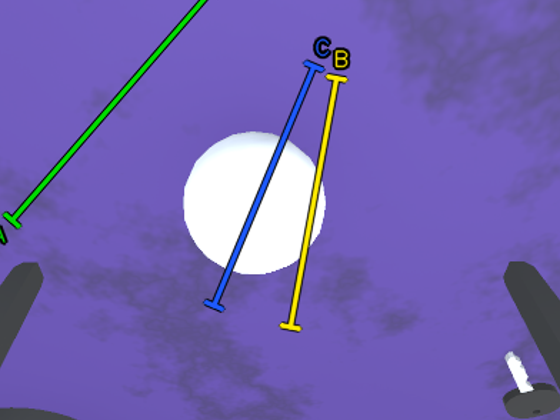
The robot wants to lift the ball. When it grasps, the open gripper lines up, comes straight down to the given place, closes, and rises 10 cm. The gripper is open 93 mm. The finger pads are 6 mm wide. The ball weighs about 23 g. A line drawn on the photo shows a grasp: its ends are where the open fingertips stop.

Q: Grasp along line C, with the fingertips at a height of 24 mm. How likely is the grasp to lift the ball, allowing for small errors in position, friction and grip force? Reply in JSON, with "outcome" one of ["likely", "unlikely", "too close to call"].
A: {"outcome": "likely"}
